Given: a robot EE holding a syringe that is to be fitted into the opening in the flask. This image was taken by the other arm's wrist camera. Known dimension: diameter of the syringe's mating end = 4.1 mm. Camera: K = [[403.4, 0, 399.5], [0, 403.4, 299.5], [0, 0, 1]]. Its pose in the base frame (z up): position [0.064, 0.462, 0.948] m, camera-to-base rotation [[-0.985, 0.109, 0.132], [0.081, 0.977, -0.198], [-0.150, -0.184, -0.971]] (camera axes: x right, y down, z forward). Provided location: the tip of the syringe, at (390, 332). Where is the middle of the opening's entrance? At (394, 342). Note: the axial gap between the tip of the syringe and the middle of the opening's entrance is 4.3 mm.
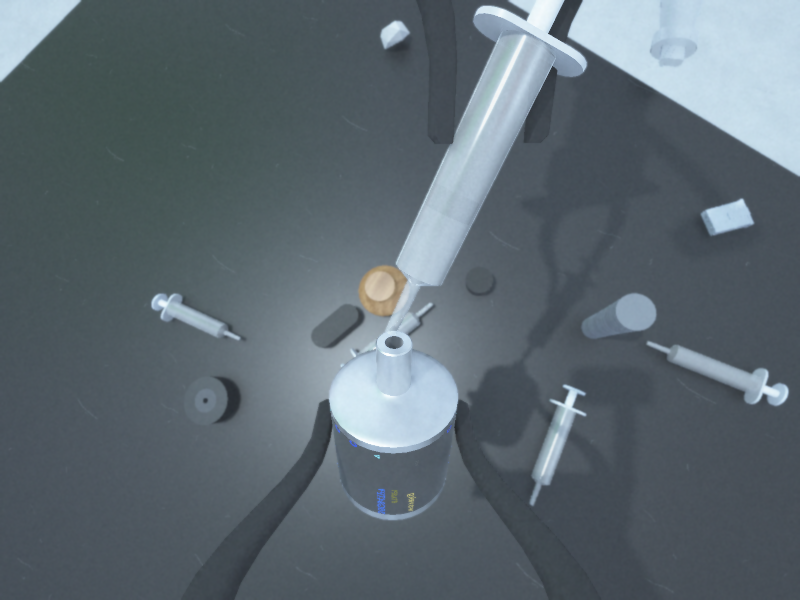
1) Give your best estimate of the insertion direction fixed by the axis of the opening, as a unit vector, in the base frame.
[0.18, 0.67, -0.72]
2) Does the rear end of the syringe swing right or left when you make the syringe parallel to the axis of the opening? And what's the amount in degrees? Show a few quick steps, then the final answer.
Tip at (390, 332)
50 mm back along its center line: (467, 171)
If it were straight, that would be at (390, 163)
The difference has a component of 82.5 px right
At about 4.13 px/mm, that's 82.5 / 4.13 = 20.0 mm
Its rear end leans asin(20.0 / 50) = 24° that way, so its tip points left
=> Left, 24°
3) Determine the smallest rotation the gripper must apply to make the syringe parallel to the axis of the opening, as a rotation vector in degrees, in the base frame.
[-16, 19, 13]
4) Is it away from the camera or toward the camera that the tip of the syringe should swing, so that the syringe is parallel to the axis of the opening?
Away
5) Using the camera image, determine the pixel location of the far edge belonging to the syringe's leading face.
(389, 329)
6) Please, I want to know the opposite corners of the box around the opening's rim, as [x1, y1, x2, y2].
[384, 336, 403, 348]
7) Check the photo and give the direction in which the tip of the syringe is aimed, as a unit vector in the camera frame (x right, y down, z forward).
[-0.41, 0.86, 0.31]
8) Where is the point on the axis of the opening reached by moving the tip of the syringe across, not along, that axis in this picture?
(394, 331)
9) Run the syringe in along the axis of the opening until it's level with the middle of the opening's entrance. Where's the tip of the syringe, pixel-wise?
(390, 343)
